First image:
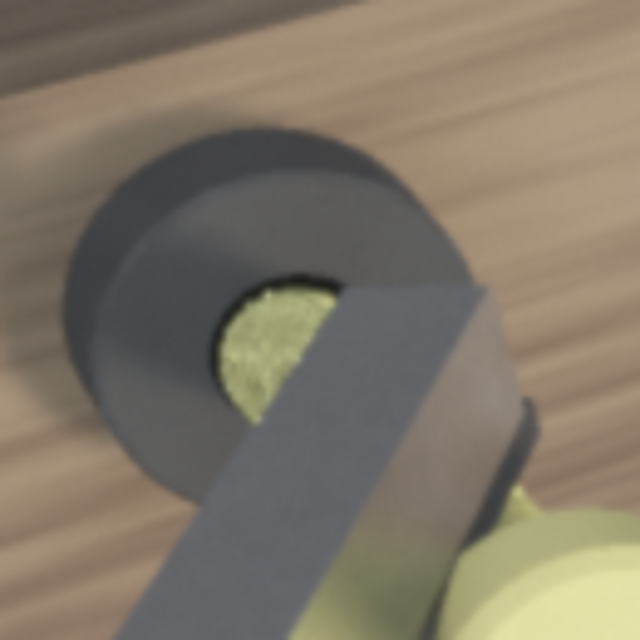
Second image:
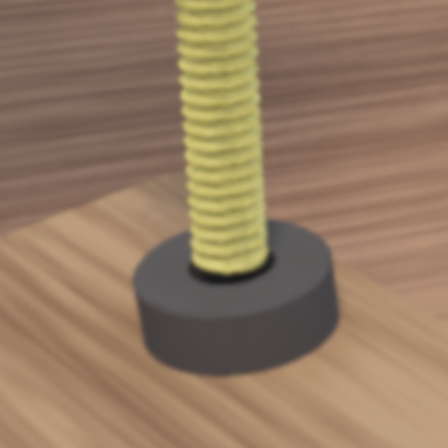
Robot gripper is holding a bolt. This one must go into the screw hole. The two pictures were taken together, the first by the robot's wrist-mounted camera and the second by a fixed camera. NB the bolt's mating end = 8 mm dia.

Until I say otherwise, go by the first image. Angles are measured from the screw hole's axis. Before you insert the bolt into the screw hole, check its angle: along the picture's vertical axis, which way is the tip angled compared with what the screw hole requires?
Down
